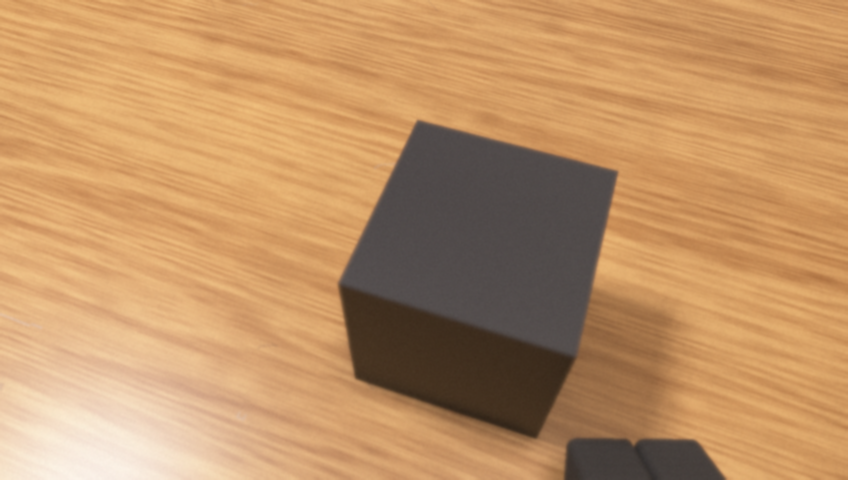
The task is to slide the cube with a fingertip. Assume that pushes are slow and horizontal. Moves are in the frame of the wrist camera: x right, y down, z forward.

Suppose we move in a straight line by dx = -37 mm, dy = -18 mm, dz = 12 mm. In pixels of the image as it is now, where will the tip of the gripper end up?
[412, 358]

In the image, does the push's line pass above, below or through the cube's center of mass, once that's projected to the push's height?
Below it

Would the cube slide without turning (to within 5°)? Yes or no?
No
